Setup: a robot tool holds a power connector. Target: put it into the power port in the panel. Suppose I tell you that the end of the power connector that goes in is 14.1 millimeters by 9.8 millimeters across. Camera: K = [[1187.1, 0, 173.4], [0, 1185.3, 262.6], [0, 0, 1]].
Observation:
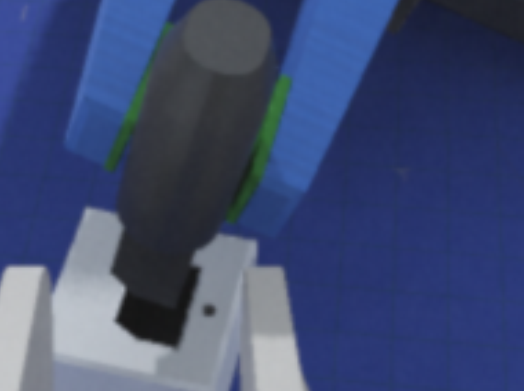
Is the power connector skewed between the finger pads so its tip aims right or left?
right

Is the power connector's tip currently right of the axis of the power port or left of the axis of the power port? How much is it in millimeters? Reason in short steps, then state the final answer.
Tip at (153, 258), power port at (156, 300)
Gap along the axis ≈ 10.4 mm
Pushed straight in, it lands at (156, 300)
Its miss has a component of 0.2 px left
Scale that way ≈ 6.95 px/mm
Offset = 0.2 / 6.95 = 0.0 mm
So: 0.0 mm

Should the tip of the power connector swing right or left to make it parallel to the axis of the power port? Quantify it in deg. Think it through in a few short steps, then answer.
Tip at (153, 258)
30 mm back along its center line: (202, 110)
If it were straight, that would be at (142, 110)
The difference has a component of 60.2 px right
At about 8.58 px/mm, that's 60.2 / 8.58 = 7.0 mm
Its top leans asin(7.0 / 30) = 13° that way, so its tip points left
So: 13° right

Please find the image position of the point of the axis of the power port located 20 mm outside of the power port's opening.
(150, 216)

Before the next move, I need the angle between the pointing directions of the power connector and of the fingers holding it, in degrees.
90
